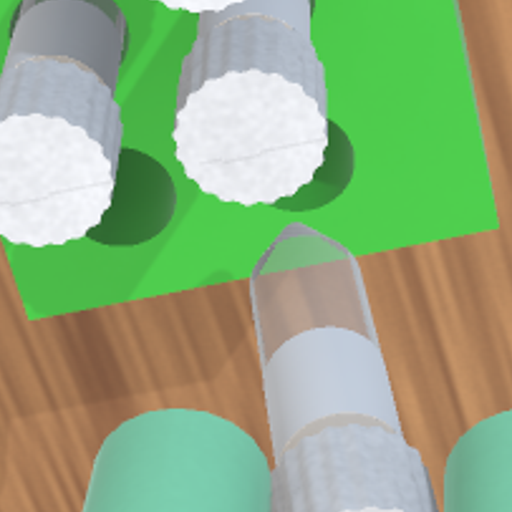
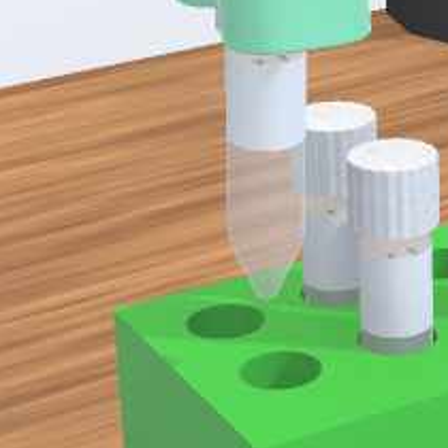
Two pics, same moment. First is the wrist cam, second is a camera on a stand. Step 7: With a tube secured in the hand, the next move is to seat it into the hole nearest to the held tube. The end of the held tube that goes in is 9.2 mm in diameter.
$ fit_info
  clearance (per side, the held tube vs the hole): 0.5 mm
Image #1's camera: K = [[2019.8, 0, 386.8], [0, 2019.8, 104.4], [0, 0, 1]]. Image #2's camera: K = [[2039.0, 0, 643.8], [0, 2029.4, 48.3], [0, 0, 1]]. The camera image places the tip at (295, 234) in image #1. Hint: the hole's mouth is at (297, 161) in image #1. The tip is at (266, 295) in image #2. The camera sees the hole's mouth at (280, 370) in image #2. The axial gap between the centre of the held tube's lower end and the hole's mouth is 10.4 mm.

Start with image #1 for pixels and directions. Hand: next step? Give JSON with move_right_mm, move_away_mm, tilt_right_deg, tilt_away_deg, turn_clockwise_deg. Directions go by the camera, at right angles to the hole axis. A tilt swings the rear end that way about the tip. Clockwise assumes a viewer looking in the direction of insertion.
{"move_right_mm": 0.2, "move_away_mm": -1.2, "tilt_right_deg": -6, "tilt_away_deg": 1, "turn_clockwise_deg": 0}
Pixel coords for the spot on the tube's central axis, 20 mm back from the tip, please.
(321, 364)
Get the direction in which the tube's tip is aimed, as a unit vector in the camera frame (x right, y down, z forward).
[-0.14, -0.44, 0.89]
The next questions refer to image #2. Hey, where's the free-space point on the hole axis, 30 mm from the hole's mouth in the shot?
(270, 145)
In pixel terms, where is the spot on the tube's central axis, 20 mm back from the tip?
(266, 149)
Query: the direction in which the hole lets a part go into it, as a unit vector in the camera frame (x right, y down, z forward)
[-0.01, 0.95, 0.32]
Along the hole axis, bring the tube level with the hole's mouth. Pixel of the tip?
(270, 371)
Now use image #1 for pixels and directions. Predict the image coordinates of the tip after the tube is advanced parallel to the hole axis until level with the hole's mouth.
(295, 174)
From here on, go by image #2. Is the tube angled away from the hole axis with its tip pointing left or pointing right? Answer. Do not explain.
Left
